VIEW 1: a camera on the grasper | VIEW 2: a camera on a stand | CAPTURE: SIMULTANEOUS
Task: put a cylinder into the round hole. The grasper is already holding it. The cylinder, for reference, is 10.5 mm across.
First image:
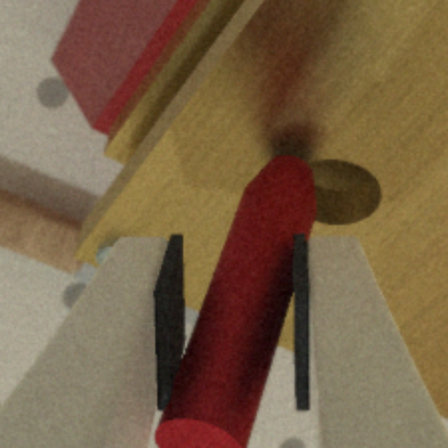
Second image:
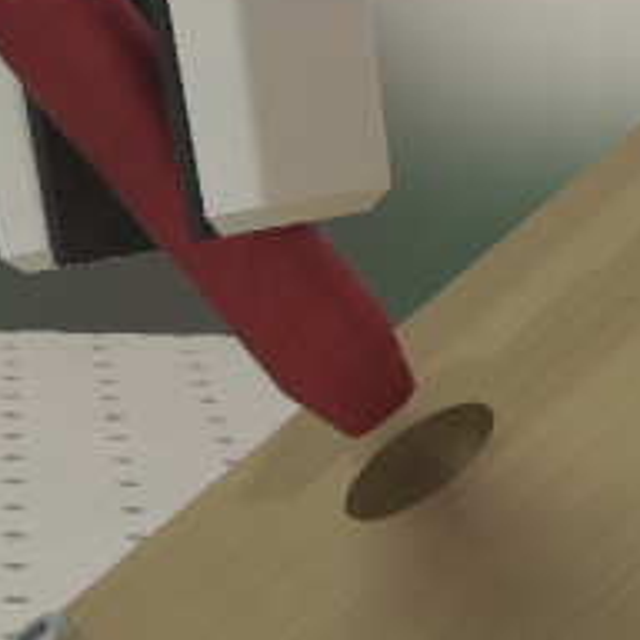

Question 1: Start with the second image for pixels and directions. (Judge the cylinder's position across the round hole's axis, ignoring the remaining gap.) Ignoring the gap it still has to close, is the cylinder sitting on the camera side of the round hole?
No
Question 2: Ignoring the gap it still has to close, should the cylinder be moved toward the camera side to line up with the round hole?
Yes
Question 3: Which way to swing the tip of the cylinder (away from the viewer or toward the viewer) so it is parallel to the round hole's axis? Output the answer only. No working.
away
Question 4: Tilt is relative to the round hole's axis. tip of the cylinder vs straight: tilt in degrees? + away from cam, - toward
-7.2°
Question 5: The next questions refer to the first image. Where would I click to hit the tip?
x=289, y=173
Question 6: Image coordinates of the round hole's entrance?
x=334, y=193
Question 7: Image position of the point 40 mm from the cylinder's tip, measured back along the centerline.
x=214, y=401
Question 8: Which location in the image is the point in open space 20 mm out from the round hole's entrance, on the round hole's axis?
x=323, y=302
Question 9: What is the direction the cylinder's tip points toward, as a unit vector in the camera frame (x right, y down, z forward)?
[0.23, -0.68, 0.70]
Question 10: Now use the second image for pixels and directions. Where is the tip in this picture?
x=382, y=410
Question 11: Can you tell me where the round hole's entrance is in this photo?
x=418, y=461
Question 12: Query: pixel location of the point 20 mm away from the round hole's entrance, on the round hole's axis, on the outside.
x=270, y=266
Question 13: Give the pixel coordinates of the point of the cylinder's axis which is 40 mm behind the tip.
x=62, y=27
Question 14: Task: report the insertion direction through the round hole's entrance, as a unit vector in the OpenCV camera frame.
[0.61, 0.74, 0.29]
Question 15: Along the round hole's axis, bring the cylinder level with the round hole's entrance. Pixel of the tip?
x=396, y=428
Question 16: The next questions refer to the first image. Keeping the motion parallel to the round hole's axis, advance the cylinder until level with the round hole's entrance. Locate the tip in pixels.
x=291, y=163
